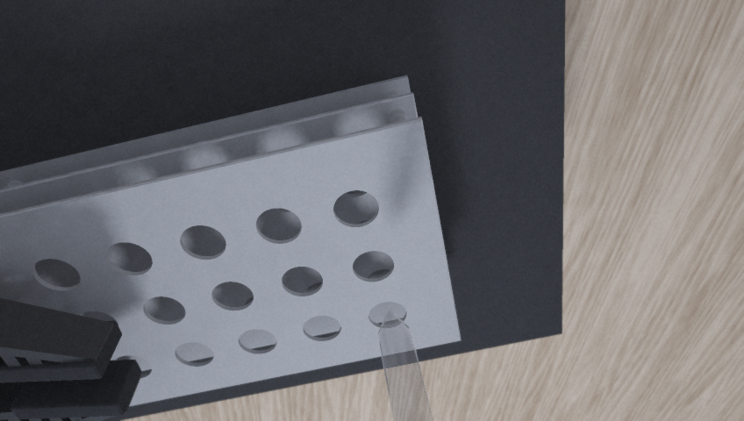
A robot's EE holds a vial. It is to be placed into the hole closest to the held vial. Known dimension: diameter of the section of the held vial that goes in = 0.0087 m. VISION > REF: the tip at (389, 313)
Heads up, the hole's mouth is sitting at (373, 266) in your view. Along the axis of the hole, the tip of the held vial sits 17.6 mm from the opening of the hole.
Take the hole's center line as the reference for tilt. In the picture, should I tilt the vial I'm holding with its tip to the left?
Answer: No

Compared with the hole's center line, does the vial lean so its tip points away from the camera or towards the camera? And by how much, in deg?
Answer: away, 5 degrees

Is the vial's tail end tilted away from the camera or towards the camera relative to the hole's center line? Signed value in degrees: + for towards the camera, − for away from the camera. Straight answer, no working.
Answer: +5

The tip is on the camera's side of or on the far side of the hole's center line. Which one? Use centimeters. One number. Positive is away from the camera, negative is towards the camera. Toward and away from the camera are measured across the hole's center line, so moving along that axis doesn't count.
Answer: +0.18
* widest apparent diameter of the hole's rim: 42 px
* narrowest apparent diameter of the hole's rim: 31 px
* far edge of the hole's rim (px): (375, 281)
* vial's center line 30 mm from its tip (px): (410, 405)
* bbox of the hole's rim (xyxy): [352, 251, 394, 281]
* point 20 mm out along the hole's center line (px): (378, 317)
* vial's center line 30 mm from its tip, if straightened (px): (403, 414)
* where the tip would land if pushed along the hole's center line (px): (384, 269)
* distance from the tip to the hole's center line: 0.36 cm
